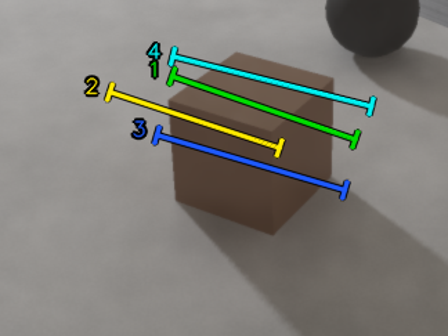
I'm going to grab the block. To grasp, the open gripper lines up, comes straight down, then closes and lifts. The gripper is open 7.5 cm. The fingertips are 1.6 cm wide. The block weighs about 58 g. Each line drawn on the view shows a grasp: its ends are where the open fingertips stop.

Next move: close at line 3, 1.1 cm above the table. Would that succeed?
Yes.
